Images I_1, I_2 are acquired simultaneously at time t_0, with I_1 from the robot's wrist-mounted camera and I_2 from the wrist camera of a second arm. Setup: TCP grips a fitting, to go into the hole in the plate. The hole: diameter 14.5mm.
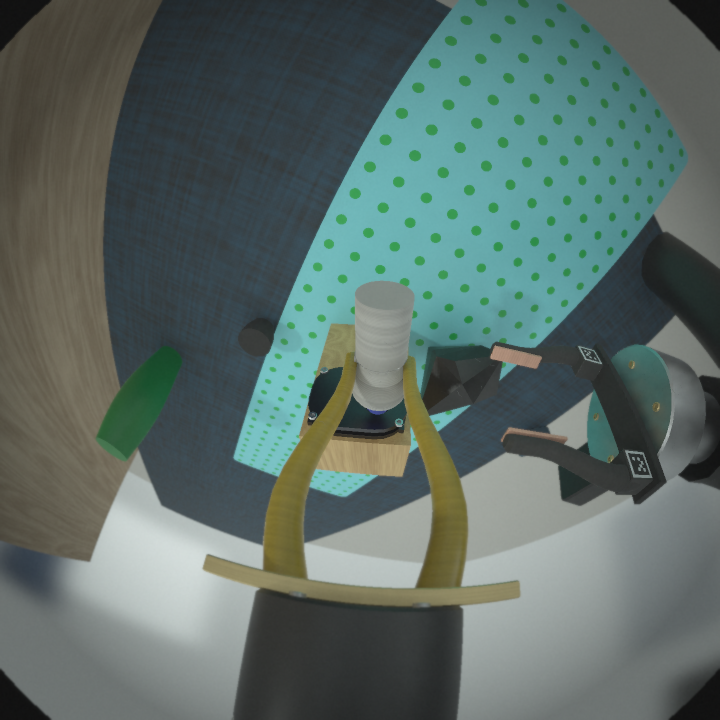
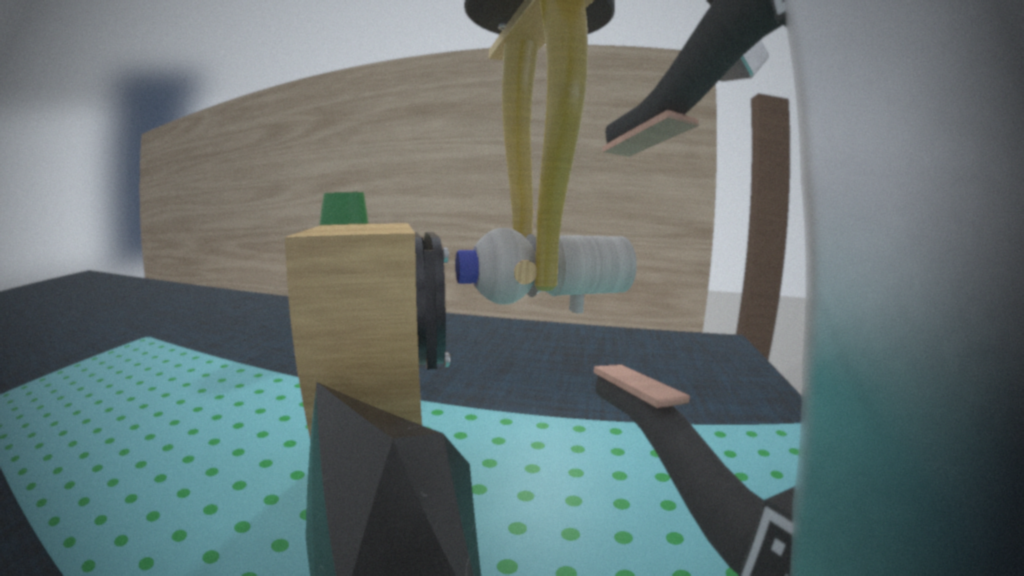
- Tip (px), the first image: [377, 405]
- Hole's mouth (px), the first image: [377, 404]
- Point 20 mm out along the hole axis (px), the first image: [379, 381]
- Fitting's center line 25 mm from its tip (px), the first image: [379, 374]
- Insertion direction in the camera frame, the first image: [0.00, 0.74, 0.67]
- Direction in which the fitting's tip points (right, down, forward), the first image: [0.00, 0.74, 0.67]
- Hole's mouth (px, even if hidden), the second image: [439, 284]
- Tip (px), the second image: [457, 267]
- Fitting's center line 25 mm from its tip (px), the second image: [520, 265]
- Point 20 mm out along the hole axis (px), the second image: [490, 282]
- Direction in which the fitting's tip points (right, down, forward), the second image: [-0.96, 0.03, -0.29]
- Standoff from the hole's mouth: 7 mm
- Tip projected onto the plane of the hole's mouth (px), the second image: [439, 267]
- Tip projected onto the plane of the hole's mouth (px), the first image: [376, 413]

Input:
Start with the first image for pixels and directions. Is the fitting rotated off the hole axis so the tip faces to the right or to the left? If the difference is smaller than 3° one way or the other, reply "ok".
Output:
ok

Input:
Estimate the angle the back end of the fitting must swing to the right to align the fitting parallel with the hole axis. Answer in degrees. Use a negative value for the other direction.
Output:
0.0

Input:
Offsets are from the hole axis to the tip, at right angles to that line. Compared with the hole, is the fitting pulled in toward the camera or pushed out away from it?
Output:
Pulled in

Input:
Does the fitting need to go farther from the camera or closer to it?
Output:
Farther from the camera, by 6 mm.

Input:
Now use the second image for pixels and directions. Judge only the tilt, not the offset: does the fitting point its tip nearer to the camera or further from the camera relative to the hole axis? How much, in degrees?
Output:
0.0°
